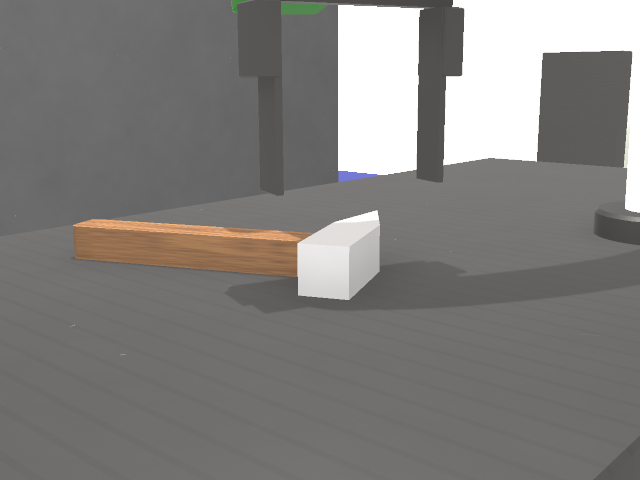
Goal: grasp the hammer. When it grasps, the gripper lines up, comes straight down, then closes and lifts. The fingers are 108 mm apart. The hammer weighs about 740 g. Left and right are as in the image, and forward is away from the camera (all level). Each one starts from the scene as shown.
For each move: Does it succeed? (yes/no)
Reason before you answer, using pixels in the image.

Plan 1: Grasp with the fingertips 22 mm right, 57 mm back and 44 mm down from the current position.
Open fingertips: [312, 290] and [475, 266]
Their height above the table: 11 mm
Way in: clear.
The fingers overlap it by 19 mm from their tips.
They only catch its edge, so the first finger pushes it aside.
Answer: no

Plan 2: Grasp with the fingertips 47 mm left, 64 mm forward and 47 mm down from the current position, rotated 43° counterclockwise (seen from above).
Open fingertips: [253, 255] and [310, 225]
Their height above the table: 8 mm
Way in: a finger hits the hammer at [234, 234].
Answer: no
